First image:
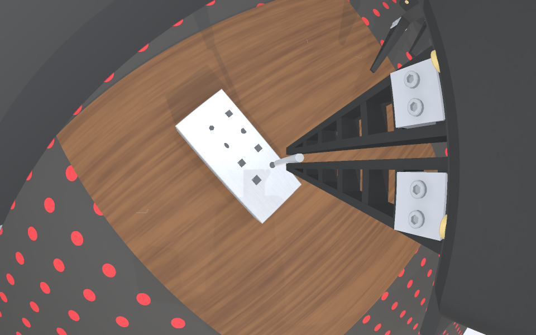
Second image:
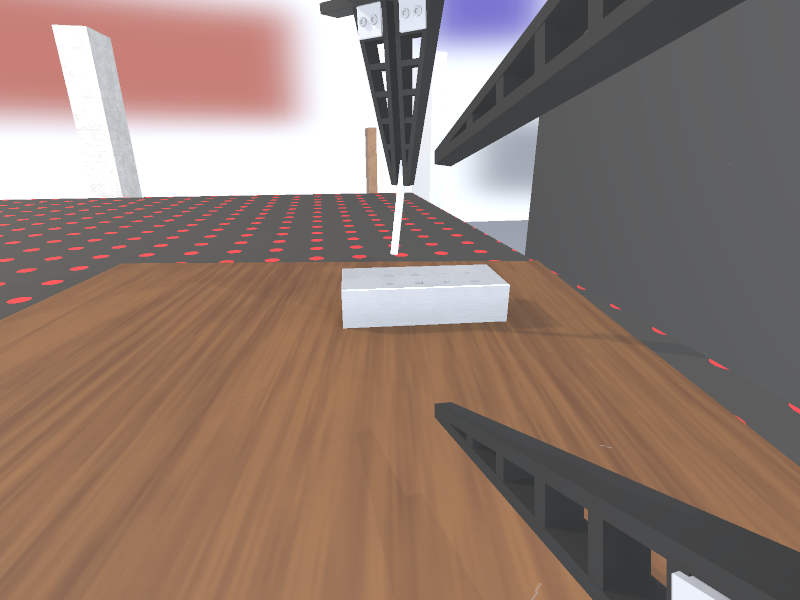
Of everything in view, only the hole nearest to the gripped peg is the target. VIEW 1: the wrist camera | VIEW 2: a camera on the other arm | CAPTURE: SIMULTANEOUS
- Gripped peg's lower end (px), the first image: (276, 163)
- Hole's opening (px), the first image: (272, 164)
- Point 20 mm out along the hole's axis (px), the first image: (280, 164)
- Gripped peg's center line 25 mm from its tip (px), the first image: (284, 161)
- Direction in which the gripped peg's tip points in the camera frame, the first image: [-0.17, 0.04, 0.99]
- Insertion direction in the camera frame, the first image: [-0.31, 0.01, 0.95]
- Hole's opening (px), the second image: (390, 283)
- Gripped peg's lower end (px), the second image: (394, 254)
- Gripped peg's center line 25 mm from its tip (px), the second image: (398, 216)
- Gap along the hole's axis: 20.4 mm
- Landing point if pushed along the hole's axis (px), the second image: (394, 282)
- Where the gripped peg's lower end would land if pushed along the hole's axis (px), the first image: (268, 164)
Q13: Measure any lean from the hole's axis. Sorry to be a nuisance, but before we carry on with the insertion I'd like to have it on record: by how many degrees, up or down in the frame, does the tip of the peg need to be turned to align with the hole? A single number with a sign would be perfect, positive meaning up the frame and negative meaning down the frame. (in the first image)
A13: +2.1°
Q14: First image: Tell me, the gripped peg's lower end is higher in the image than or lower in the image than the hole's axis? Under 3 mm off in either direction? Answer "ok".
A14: ok
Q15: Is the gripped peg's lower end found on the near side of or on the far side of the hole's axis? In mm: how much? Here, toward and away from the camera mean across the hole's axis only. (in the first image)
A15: Near side, 3.3 mm
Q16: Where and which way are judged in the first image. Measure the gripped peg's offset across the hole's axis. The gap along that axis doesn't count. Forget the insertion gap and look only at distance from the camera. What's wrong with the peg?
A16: Too close to the camera.
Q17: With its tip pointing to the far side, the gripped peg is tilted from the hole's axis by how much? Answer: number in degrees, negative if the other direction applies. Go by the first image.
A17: 8.4
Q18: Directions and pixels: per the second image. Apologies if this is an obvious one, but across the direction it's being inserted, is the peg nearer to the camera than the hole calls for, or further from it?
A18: further
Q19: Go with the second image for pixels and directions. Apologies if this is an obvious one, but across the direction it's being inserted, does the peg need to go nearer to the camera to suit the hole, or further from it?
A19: nearer
